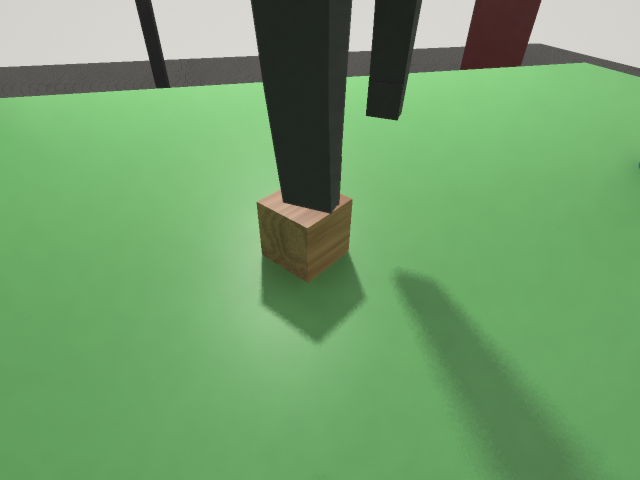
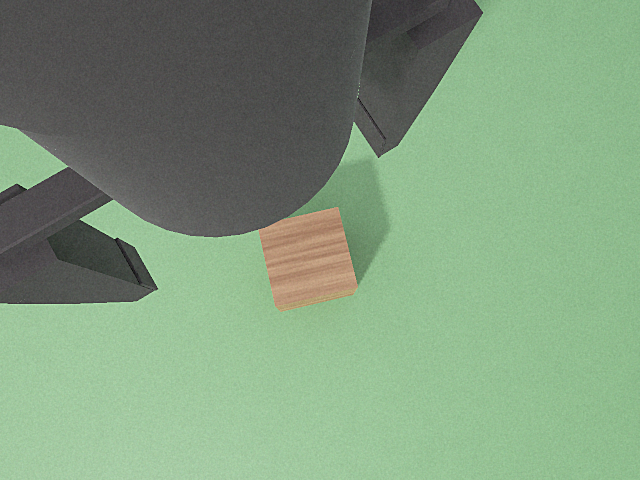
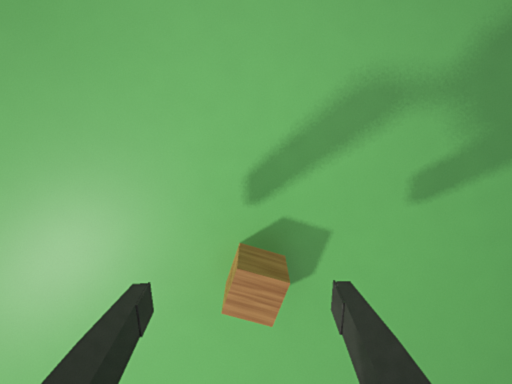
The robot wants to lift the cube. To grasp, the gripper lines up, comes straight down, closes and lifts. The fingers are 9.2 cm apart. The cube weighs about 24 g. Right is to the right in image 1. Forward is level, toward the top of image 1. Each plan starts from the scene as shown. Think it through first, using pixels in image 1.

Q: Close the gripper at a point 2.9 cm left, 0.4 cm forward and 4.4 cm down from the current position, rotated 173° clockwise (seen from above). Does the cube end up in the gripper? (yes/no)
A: Open fingertips: (259, 284) and (317, 185)
Their height above the table: 1.7 cm
Way in: clear.
The fingers overlap it by 1.7 cm from their tips.
Width at the pads: 4.1 cm
Once gripped, the pads press on it about 10° from head-on.
Weight: about 24 g
Center of mass: (305, 228), 0.7 cm horizontally from the middle of where it's gripped
The pads can hold that.
Answer: yes

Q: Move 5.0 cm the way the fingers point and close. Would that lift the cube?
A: Open fingertips: (315, 297) and (372, 198)
Their height above the table: 1.2 cm
Way in: clear.
The fingers overlap it by 2.2 cm from their tips.
They meet a corner or a slope.
That's too steep for friction to hold.
Answer: No

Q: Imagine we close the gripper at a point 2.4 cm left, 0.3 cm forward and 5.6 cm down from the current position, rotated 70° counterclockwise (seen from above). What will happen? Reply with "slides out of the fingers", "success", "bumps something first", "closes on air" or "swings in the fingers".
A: Open fingertips: (249, 212) and (372, 284)
Their height above the table: 0.6 cm
Way in: clear.
The fingers overlap it by 2.8 cm from their tips.
Width at the pads: 3.3 cm
Once gripped, the pads press on it head-on.
Weight: about 24 g
Center of mass: (305, 228), 0.0 cm horizontally from the middle of where it's gripped
The pads can hold that.
Answer: success

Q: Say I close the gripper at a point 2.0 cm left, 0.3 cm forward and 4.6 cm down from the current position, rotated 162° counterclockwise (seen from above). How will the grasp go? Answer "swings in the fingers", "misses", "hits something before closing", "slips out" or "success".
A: Open fingertips: (243, 274) and (360, 196)
Their height above the table: 1.5 cm
Way in: clear.
The fingers overlap it by 1.9 cm from their tips.
Width at the pads: 3.3 cm
Once gripped, the pads press on it head-on.
Weight: about 24 g
Center of mass: (305, 228), 0.2 cm horizontally from the middle of where it's gripped
The pads can hold that.
Answer: success

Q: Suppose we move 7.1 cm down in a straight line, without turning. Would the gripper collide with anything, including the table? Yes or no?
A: Path of the gripper's tip: (355, 150) to (346, 268)
Height above the table: 6.2 cm to -0.9 cm
After 6.2 cm, a finger hits the table at (332, 321).
Answer: Yes

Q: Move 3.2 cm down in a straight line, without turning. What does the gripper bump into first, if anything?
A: Path of the gripper's tip: (355, 150) to (350, 210)
Height above the table: 6.2 cm to 3.0 cm
Nothing is in the way.
Answer: Nothing
